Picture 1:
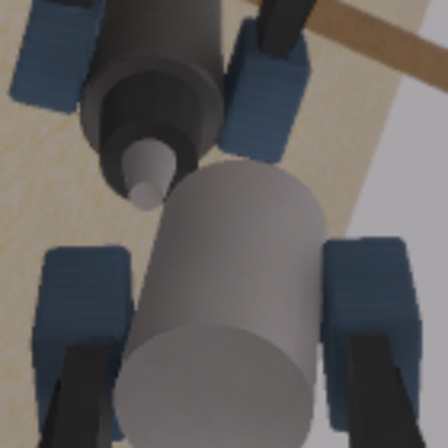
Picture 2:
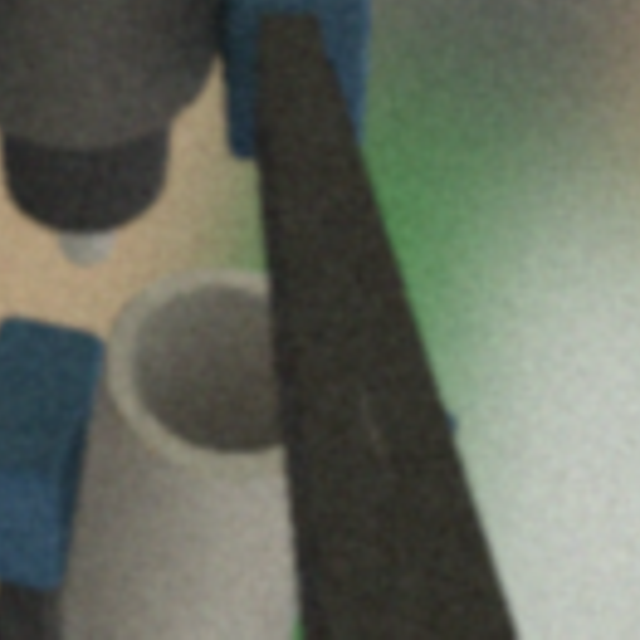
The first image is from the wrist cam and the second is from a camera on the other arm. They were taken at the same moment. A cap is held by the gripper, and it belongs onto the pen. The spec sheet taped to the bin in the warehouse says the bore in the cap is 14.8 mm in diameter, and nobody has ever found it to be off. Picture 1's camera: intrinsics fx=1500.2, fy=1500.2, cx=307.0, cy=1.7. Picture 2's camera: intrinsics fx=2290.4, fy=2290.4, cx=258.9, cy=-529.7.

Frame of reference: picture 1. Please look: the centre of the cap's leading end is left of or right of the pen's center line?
Right
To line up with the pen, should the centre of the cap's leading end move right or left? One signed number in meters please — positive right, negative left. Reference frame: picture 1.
-0.0111
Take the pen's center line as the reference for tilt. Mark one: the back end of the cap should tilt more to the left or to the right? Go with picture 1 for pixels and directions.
right
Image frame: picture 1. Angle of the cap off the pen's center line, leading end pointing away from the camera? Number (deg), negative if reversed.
+1
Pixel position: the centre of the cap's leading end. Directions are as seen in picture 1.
[243, 231]
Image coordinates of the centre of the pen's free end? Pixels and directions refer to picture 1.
[146, 196]
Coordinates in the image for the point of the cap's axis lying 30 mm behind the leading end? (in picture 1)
[213, 406]
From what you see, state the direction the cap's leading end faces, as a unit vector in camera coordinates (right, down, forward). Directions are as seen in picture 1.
[0.06, -0.41, 0.91]
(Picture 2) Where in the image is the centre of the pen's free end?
[86, 244]
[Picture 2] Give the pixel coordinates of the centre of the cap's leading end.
[228, 367]
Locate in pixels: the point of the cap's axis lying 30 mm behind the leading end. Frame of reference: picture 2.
[176, 611]
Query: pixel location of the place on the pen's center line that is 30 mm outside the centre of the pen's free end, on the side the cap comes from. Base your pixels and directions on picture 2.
[90, 505]
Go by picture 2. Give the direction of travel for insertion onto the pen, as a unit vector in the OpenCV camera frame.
[0.03, -0.87, -0.50]
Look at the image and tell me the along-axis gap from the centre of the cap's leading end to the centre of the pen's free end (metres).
0.0090 m
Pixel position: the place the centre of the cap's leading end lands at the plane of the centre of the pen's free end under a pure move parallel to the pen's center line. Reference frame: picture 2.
[230, 283]
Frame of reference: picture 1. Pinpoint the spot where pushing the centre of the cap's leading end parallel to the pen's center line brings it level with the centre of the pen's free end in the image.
[242, 187]
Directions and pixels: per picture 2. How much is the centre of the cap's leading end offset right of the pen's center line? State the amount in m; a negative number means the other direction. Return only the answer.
+0.0105
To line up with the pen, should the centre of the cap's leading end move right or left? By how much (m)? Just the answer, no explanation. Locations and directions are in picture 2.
Left, 0.0105 m
